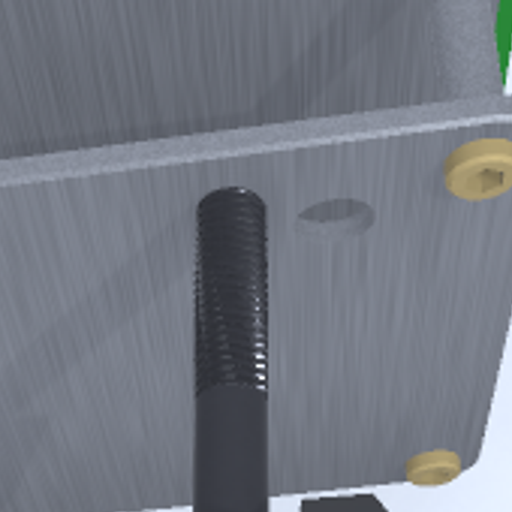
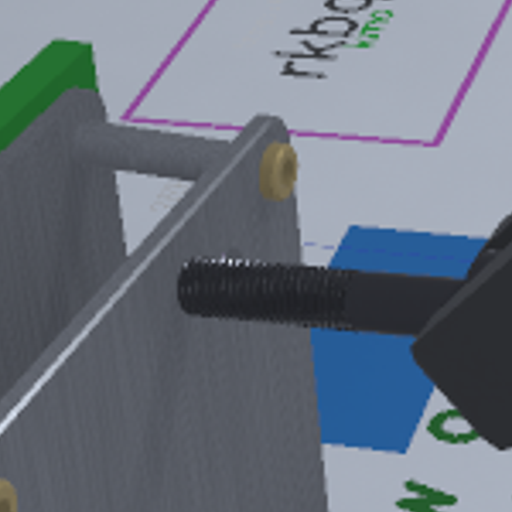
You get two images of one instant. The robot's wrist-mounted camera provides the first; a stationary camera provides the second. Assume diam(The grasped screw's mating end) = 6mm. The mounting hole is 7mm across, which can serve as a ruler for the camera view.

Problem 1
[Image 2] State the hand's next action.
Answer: Tilt the grasped screw's tail end 4° toward the bottom of the picture and 9° to the far side, pivoting on its tip. Shift the grasped screw 1.2 mm toward the top of the picture and 9.8 mm to the far side. Then push it straight in.
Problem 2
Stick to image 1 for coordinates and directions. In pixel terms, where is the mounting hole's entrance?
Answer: (333, 221)
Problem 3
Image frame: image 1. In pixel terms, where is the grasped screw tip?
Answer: (231, 209)
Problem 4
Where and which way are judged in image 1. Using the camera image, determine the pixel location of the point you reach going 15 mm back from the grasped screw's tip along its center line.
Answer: (231, 359)
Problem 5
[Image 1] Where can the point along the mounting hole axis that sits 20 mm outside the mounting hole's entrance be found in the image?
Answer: (359, 436)
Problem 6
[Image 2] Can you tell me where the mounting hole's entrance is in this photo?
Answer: (229, 280)
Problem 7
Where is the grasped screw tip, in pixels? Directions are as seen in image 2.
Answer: (192, 286)
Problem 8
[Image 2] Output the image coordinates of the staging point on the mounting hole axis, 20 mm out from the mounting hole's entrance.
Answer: (409, 312)
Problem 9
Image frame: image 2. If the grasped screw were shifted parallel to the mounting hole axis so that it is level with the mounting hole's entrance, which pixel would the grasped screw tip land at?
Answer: (187, 285)
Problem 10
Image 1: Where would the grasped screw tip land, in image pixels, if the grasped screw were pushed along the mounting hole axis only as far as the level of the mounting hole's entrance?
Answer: (230, 203)
